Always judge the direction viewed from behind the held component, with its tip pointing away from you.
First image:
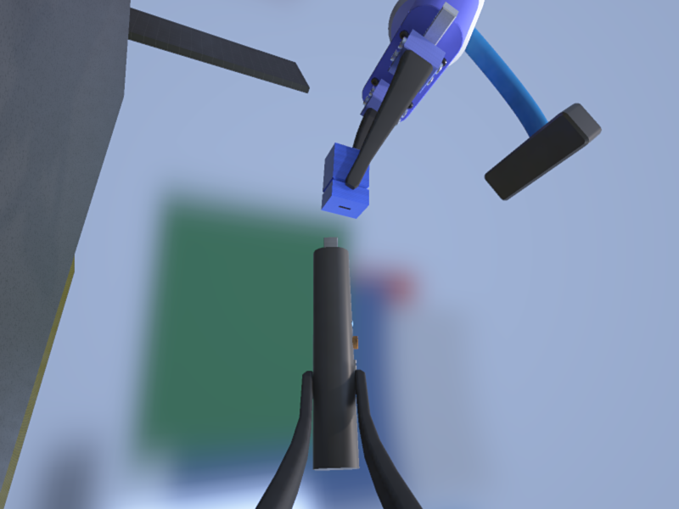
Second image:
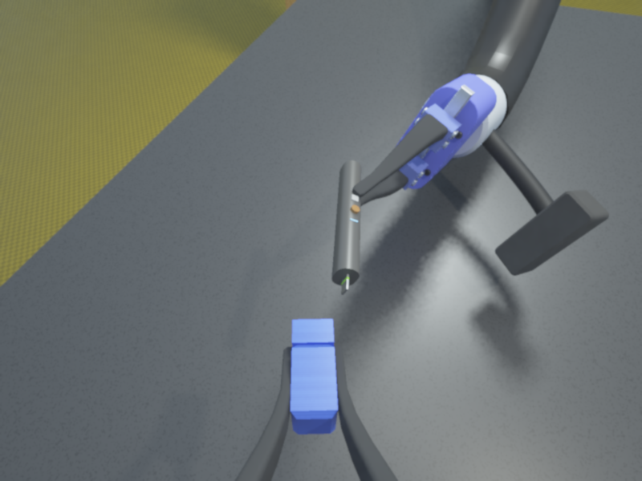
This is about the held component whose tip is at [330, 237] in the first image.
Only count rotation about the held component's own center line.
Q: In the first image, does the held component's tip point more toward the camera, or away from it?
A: away
